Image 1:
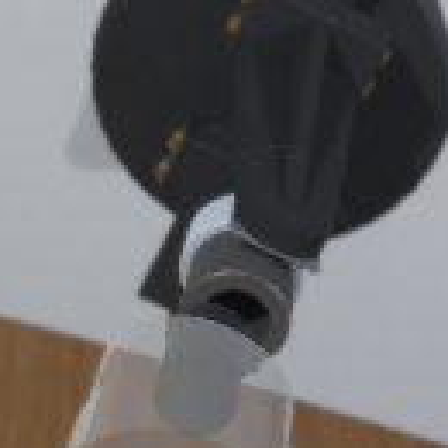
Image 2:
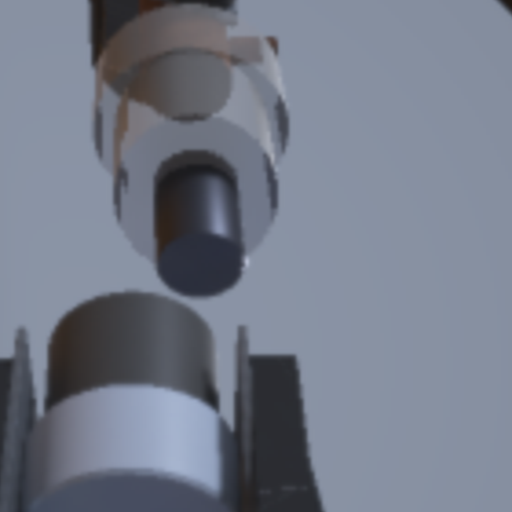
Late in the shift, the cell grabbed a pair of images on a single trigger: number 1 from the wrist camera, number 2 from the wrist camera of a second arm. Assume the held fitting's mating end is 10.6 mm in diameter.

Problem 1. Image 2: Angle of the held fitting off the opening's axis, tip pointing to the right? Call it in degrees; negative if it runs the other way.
0.4
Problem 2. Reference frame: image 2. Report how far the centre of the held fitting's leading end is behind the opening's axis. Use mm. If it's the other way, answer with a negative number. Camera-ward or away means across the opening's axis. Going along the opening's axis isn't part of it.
6
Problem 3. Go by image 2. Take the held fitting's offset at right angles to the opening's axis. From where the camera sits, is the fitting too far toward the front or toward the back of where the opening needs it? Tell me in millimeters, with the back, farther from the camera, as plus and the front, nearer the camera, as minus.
+6 mm
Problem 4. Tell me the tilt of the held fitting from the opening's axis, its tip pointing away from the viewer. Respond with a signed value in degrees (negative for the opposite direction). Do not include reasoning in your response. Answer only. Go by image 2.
-1.2
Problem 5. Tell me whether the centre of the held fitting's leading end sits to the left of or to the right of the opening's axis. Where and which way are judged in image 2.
Right
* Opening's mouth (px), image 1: [234, 321]
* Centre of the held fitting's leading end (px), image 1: [210, 334]
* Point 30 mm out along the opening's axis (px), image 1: [215, 440]
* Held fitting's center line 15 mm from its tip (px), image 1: [195, 398]
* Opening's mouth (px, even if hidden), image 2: [132, 350]
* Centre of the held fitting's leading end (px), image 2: [201, 266]
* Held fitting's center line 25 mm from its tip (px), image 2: [192, 141]
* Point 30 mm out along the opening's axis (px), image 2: [132, 170]
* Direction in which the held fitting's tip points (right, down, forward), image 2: [-0.03, 0.71, -0.71]
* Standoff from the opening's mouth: 19 mm
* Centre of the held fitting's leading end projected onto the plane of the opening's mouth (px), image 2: [207, 385]
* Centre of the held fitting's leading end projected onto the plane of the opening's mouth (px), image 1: [222, 266]
